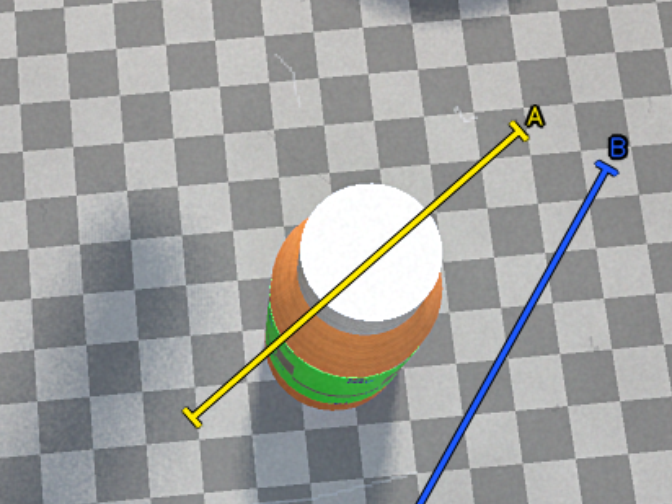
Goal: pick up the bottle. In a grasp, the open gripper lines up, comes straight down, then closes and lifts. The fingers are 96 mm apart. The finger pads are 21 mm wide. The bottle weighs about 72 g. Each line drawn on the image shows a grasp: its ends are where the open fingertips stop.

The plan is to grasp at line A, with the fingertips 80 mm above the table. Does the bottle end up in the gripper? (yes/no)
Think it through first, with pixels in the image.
Open fingertips: (192, 417) and (519, 131)
Way in: clear.
The fingers overlap it by 22 mm from their tips.
Width at the pads: 30 mm
Once gripped, the pads press on it about 20° from head-on.
Weight: about 72 g
Center of mass: (346, 309), 1 mm horizontally from the middle of where it's gripped
The pads can hold that.
Answer: yes
